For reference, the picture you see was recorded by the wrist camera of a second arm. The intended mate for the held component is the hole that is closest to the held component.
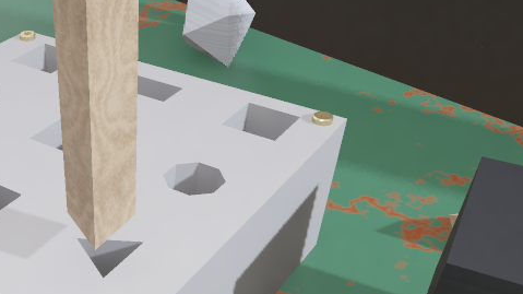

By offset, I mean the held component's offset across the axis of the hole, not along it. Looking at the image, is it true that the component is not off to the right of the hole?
Yes

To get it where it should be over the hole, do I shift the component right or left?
right

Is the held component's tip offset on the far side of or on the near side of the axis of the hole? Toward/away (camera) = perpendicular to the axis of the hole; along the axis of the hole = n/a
Near side
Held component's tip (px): (99, 224)
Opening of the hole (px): (107, 252)
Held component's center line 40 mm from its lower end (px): (93, 43)
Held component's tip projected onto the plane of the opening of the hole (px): (100, 255)
